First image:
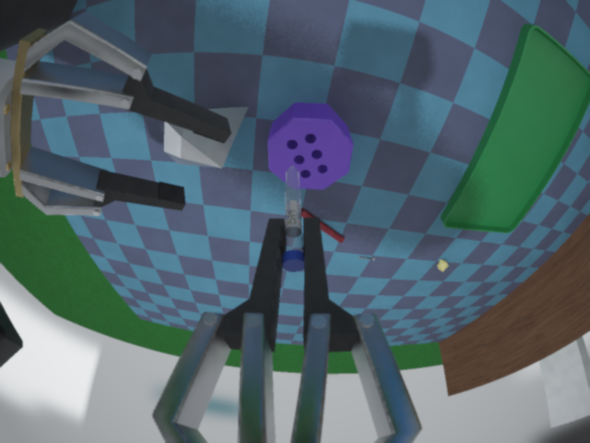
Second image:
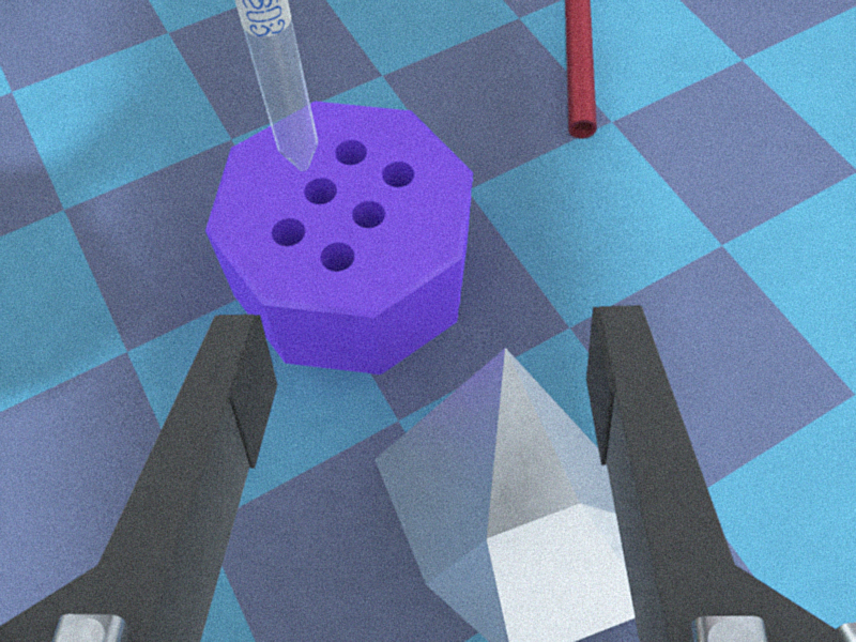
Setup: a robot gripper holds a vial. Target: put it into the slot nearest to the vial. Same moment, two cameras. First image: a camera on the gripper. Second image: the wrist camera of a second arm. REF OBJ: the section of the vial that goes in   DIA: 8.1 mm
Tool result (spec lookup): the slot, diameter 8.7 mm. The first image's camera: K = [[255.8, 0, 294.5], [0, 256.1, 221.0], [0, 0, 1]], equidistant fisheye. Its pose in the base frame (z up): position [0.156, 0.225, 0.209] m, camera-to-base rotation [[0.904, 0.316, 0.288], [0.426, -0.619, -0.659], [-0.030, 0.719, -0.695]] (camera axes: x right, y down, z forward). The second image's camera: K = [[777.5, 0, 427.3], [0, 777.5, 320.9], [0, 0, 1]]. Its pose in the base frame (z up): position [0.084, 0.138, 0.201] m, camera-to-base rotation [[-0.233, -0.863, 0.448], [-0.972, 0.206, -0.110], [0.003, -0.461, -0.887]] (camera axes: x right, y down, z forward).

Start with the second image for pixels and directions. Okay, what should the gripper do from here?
Tilt the vial's tail end 2° toward the camera, pivoting on its tip. Shift the vial 4 mm right. Then slide it straight in.
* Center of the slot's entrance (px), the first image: (292, 144)
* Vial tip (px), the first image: (292, 167)
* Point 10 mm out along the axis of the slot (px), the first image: (291, 151)
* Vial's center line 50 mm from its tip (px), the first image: (293, 223)
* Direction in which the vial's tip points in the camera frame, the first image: [-0.02, -0.72, 0.70]
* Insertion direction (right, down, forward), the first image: [0.03, -0.72, 0.69]
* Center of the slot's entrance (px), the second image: (337, 256)
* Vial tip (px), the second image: (303, 167)
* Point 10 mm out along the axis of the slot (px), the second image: (333, 234)
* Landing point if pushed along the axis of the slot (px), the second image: (323, 259)
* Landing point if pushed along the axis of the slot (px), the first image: (294, 141)
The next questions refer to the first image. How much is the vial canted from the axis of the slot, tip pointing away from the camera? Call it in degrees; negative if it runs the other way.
0
